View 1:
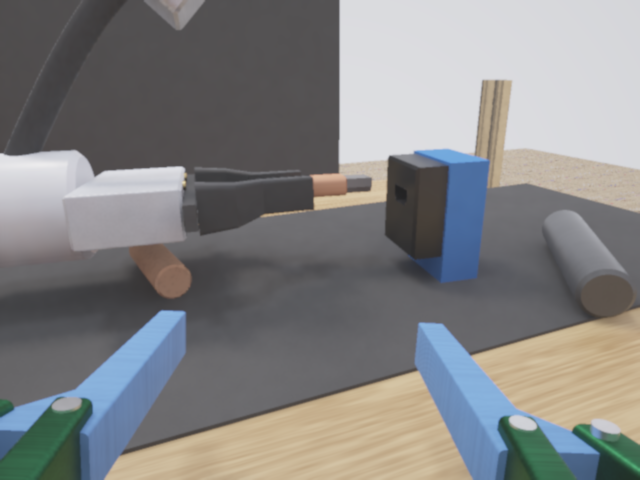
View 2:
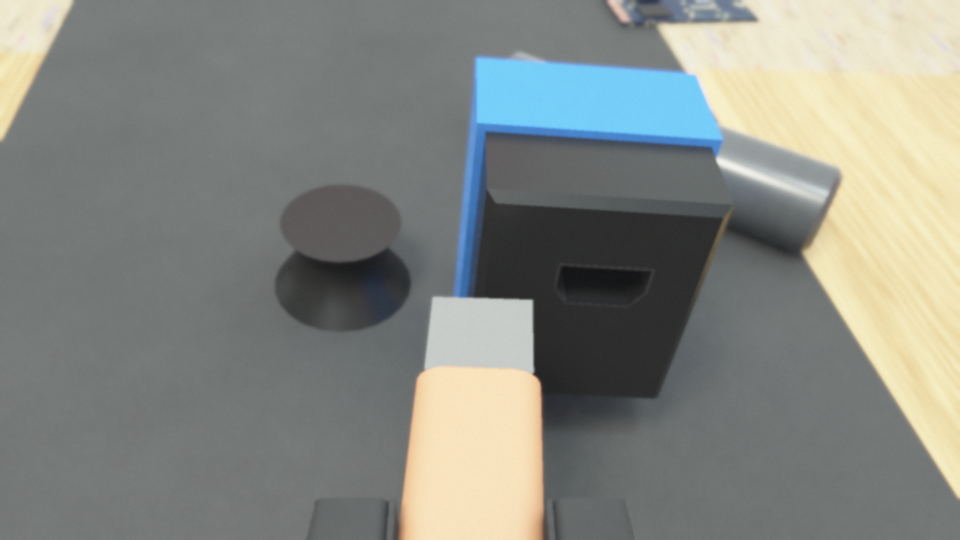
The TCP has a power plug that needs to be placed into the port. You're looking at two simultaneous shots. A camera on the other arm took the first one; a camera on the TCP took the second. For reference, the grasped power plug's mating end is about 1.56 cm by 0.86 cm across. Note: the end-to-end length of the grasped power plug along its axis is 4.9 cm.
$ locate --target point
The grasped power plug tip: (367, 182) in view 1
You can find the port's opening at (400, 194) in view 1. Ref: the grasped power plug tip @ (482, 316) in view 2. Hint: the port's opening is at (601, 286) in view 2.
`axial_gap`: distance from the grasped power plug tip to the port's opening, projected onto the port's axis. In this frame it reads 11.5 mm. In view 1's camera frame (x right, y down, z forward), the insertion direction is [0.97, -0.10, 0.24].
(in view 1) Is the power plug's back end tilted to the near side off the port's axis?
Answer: no

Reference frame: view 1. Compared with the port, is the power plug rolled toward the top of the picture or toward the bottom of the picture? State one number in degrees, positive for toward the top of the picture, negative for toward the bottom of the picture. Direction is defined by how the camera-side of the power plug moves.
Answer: 4.7

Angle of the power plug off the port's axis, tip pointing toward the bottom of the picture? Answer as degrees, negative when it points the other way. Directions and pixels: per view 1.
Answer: 0.9

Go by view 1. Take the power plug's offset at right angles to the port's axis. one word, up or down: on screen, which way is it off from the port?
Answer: up

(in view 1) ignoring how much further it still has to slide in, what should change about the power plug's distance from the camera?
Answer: make it closer
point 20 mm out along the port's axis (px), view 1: (366, 197)
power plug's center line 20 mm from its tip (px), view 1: (335, 184)
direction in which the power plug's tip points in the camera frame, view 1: [0.98, -0.08, 0.20]
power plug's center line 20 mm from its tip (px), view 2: (477, 417)
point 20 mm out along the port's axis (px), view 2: (616, 375)
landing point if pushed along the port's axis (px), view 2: (481, 267)
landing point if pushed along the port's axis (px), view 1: (386, 181)

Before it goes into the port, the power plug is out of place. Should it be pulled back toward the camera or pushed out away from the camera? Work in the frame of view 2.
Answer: Pushed out

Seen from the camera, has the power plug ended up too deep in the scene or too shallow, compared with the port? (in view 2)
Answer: Too shallow
